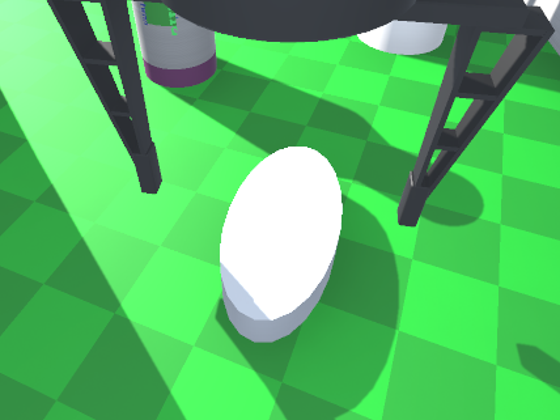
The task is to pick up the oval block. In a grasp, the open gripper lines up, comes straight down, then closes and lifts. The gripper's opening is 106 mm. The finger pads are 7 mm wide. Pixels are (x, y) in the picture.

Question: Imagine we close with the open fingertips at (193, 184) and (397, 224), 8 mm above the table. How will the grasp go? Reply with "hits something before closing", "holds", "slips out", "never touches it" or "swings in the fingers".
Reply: holds
